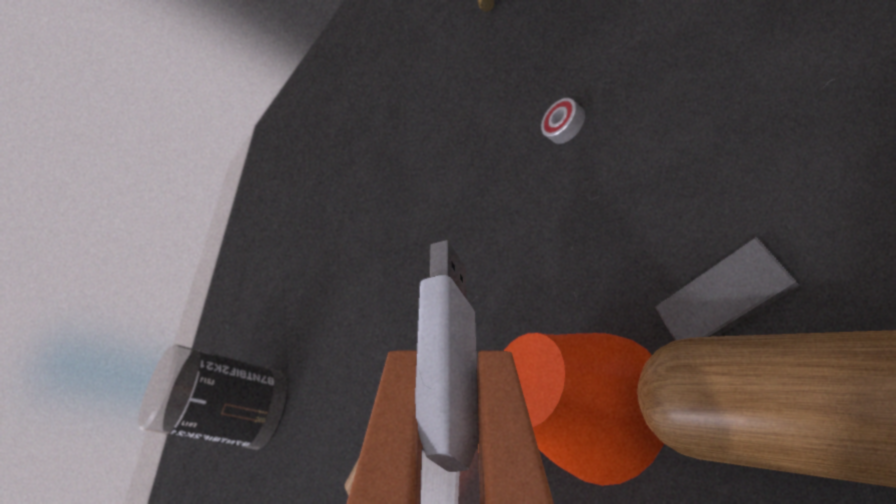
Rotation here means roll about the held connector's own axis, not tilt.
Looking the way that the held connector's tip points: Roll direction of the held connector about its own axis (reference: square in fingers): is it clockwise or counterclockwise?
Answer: counterclockwise

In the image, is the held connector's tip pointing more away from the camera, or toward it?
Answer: away
